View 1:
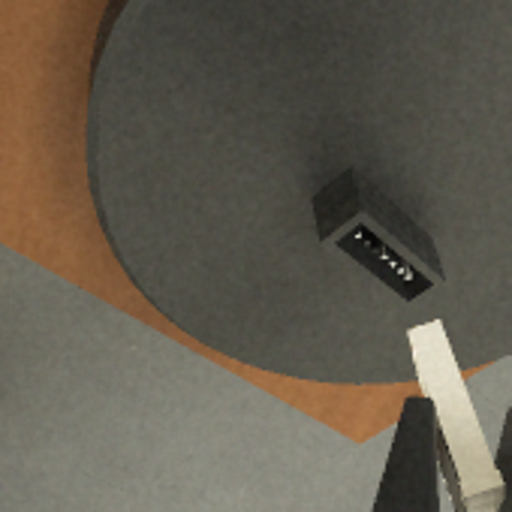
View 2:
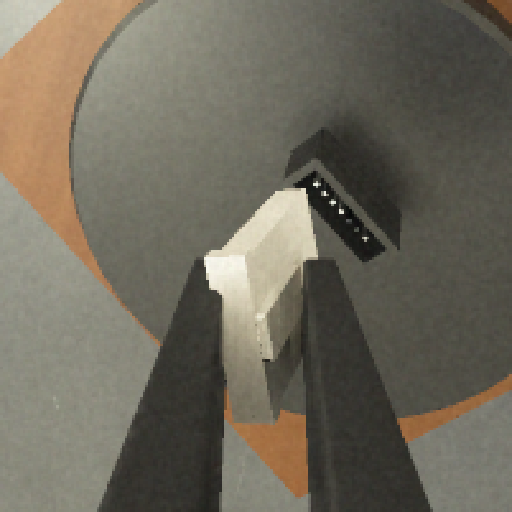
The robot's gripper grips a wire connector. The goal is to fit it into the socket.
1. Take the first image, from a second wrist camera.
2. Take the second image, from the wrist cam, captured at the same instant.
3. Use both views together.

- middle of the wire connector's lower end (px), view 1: [428, 350]
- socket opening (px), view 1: [386, 264]
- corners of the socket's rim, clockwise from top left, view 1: [333, 243], [361, 222], [434, 284], [408, 302]
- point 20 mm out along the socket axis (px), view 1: [413, 369]
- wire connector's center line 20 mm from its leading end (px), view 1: [475, 481]
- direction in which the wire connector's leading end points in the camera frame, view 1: [-0.29, -0.88, 0.39]
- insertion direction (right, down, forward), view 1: [-0.17, -0.78, 0.60]
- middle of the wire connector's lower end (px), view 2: [302, 248]
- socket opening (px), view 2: [339, 217]
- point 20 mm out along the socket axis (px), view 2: [321, 308]
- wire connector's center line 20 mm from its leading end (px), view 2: [251, 321]
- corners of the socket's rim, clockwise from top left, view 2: [292, 185], [315, 169], [387, 249], [363, 264]
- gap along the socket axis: 13.6 mm
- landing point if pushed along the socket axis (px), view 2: [316, 193]
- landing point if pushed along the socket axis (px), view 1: [409, 282]

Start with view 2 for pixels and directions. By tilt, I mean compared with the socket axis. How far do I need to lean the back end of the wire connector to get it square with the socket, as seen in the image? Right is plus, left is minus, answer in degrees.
10.0°

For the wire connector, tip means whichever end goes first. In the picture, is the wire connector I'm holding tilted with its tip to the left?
No

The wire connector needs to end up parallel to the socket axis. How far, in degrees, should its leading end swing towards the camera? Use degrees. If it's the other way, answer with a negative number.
11.1

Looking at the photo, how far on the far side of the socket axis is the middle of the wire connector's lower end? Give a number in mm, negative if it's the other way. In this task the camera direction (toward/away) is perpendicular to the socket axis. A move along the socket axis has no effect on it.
-3.2

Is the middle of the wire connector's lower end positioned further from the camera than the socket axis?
no

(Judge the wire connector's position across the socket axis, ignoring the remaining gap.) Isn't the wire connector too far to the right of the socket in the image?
No

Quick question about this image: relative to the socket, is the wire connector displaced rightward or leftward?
It's displaced leftward.

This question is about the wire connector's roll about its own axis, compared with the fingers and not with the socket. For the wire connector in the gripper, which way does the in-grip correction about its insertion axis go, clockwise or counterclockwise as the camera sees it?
clockwise

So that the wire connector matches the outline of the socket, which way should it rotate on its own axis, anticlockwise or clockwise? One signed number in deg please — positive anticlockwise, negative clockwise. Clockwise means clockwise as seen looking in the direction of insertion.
27.6

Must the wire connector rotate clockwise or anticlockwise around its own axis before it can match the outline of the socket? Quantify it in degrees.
anticlockwise, 27.6°
